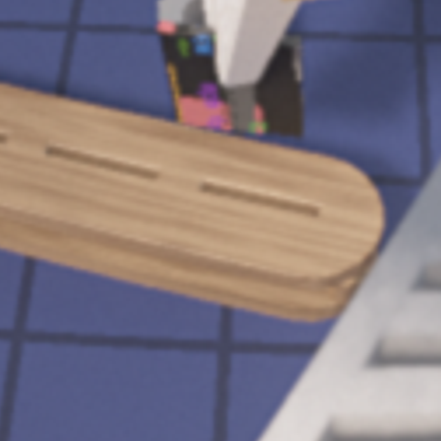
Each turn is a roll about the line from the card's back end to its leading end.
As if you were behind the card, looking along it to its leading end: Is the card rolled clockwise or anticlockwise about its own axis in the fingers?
Clockwise
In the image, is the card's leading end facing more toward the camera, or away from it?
Away
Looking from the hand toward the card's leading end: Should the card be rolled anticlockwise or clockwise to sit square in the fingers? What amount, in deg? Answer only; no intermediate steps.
23° anticlockwise
